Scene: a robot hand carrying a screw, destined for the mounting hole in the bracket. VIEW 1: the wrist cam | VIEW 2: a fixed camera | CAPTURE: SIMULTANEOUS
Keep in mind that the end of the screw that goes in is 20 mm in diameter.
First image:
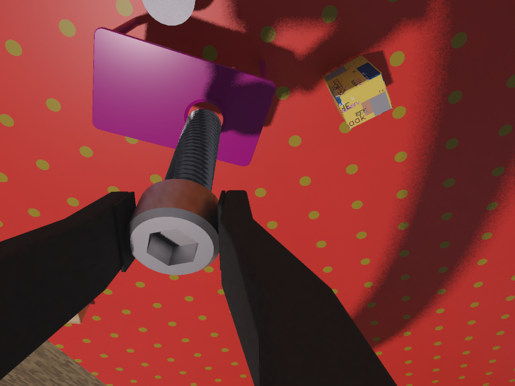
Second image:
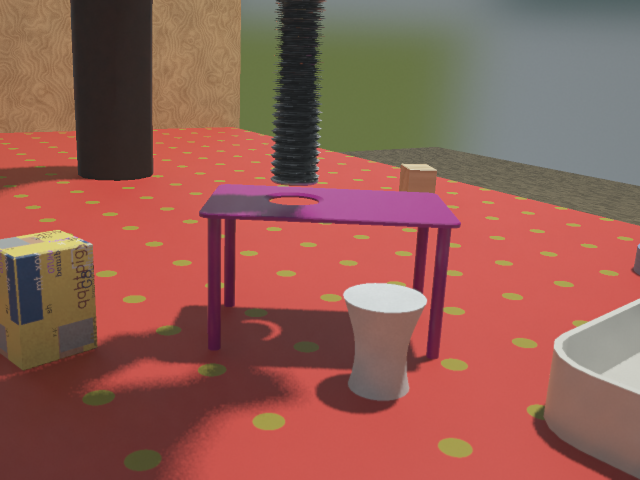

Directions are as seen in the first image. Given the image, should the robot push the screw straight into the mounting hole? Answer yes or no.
Yes. It's lined up and straight, so push it straight in.
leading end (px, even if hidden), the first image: (203, 124)
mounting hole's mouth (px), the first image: (205, 119)
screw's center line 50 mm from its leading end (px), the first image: (191, 172)
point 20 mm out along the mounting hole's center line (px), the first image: (201, 134)
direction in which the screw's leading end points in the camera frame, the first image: [-0.03, -0.59, 0.81]
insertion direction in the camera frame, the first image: [-0.03, -0.59, 0.81]
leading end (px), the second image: (294, 181)
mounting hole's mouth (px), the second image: (293, 198)
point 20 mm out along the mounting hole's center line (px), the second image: (295, 149)
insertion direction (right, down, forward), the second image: [-0.04, 0.96, 0.27]
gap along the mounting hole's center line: 7 mm
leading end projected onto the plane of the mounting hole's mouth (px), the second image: (294, 198)
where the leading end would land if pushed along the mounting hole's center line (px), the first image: (205, 119)
